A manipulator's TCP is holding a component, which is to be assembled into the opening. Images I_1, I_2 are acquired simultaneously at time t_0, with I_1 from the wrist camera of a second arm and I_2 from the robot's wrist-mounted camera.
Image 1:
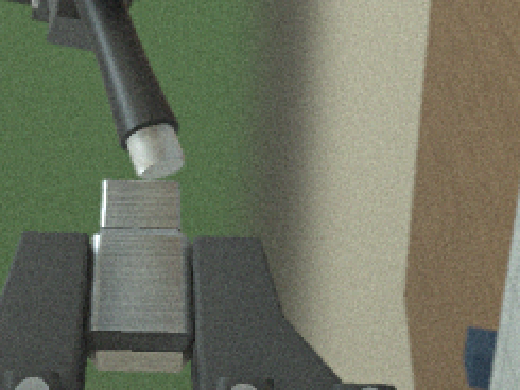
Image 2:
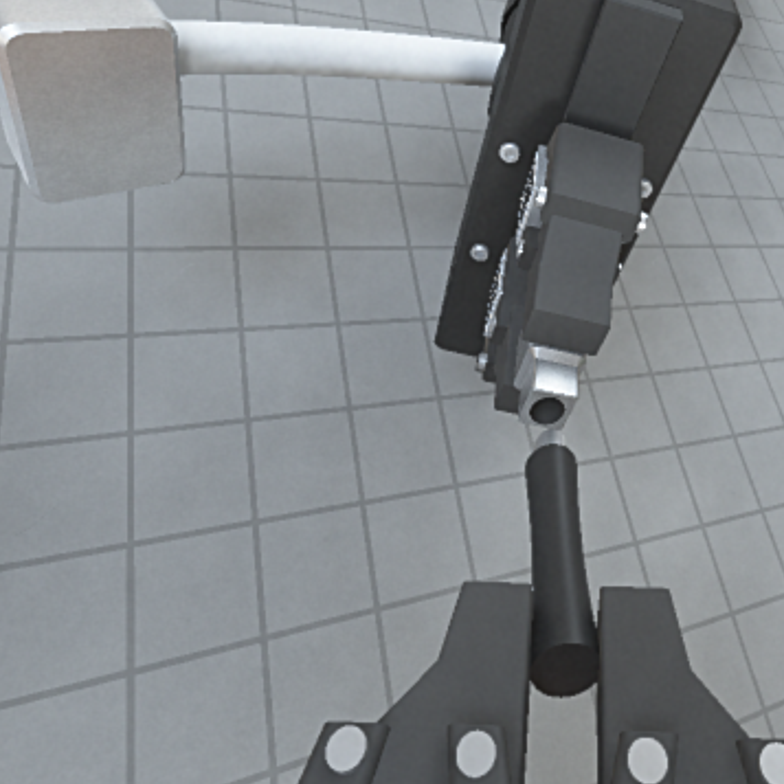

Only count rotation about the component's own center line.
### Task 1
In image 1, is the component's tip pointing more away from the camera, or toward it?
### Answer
toward
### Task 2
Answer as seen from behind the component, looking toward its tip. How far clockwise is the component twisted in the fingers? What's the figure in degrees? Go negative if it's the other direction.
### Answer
15.2
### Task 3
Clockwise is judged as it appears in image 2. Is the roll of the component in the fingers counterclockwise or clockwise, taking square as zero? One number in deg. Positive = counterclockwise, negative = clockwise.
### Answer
-15.2
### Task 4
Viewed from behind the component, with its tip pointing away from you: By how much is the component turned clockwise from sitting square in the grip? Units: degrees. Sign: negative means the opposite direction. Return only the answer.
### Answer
15.2
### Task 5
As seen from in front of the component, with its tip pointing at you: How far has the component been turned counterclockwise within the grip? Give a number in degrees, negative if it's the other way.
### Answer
15.2
